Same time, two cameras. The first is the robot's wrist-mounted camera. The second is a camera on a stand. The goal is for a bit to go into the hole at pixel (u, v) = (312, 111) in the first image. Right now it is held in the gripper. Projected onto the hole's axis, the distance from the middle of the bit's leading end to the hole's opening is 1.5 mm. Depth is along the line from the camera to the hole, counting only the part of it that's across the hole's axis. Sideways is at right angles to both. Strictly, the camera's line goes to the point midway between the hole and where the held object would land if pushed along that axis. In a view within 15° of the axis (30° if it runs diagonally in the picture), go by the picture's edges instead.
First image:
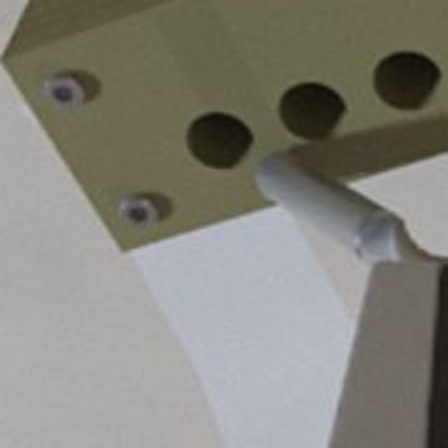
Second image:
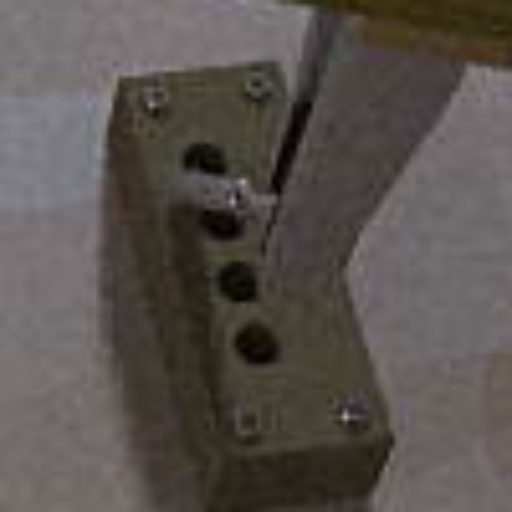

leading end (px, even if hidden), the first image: [278, 174]
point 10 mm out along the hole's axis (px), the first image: [303, 161]
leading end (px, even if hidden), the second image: [181, 186]

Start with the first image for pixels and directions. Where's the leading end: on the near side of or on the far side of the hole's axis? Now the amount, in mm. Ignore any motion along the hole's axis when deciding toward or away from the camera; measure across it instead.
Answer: 8.5 mm to the far side

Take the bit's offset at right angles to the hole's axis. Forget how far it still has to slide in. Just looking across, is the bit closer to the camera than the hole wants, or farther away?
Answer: farther away
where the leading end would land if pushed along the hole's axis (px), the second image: [180, 190]
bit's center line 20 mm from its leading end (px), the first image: [344, 216]
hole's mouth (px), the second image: [222, 221]
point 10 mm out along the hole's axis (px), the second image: [230, 193]
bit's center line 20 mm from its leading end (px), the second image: [225, 195]
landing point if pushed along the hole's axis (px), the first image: [279, 167]

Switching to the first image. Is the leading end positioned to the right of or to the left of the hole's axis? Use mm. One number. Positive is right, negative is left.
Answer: -2.4

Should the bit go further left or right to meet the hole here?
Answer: right

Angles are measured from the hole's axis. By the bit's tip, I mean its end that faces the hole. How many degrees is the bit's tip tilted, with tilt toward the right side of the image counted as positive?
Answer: -23°

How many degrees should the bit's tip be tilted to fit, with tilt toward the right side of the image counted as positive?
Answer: 23°

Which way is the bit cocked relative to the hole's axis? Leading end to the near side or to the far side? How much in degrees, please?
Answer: 27° to the far side

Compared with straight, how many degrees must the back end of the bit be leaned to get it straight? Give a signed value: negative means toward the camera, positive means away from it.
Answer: +27°

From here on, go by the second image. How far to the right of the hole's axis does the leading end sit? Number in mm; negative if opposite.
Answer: -8.1

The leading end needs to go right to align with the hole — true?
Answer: yes
